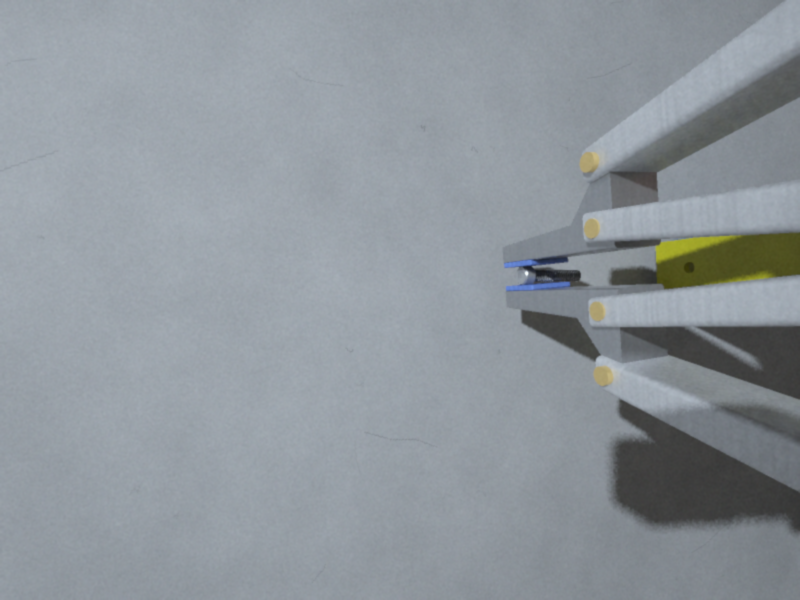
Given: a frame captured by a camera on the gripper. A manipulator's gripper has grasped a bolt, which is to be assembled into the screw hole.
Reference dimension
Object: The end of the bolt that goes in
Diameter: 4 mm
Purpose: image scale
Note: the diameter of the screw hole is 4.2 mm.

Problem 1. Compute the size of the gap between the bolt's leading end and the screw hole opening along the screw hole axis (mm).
49
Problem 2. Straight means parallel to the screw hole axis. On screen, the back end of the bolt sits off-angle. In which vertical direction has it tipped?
Up
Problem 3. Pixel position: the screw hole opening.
(689, 267)
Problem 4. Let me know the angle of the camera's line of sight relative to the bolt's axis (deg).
50.2
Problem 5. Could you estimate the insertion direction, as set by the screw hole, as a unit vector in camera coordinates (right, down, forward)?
[0.95, -0.06, 0.31]
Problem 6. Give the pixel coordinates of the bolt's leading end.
(577, 275)
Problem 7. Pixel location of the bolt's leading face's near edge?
(581, 275)
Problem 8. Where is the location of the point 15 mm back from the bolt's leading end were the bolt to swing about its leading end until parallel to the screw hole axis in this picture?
(538, 277)
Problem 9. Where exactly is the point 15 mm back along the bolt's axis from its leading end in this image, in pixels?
(538, 275)
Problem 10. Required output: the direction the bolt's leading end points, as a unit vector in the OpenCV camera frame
[0.95, -0.01, 0.31]
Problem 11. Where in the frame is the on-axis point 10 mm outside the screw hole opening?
(668, 268)
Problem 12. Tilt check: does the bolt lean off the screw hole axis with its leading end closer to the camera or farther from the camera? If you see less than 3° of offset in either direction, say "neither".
neither
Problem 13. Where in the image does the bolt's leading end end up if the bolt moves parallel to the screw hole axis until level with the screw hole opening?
(689, 270)
